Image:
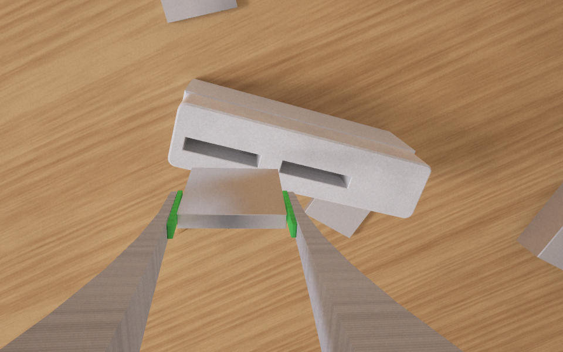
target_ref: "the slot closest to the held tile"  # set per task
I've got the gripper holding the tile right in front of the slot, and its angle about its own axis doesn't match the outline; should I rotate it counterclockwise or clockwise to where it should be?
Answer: Rotate it 13° clockwise.

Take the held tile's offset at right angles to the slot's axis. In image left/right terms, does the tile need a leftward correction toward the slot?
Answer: Yes
